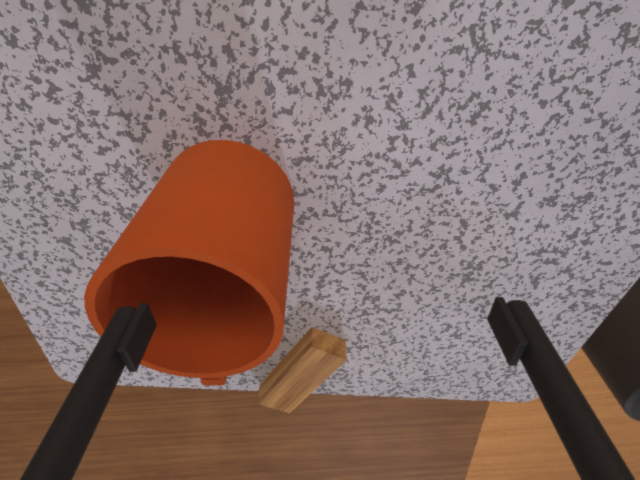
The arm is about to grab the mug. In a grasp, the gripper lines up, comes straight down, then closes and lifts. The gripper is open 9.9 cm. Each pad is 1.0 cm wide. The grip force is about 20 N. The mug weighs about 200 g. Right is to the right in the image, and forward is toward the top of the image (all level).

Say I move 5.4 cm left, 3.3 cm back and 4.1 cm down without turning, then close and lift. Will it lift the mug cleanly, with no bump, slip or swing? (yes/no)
yes

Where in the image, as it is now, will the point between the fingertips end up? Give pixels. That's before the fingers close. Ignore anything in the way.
(196, 291)

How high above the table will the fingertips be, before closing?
6.6 cm
